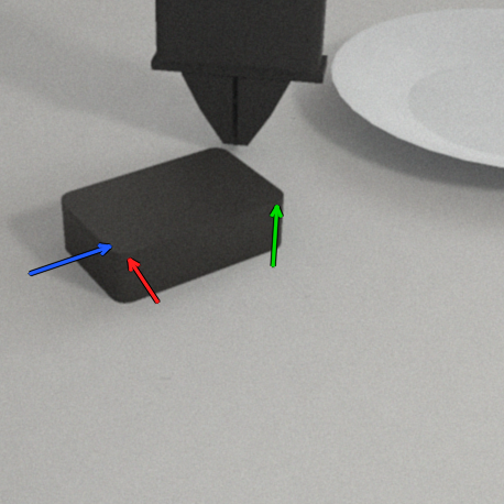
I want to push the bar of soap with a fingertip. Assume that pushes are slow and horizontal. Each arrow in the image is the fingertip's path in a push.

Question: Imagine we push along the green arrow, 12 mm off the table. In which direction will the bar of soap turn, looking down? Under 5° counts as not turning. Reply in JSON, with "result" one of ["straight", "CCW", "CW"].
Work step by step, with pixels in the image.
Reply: The push goes from (273, 265) to (276, 206).
In the image, it goes mostly up.
The center of mass is at (173, 220).
The push's line passes right of the center of mass.
Pushing up, right of the center of mass, turns it counterclockwise.
Answer: {"result": "CCW"}
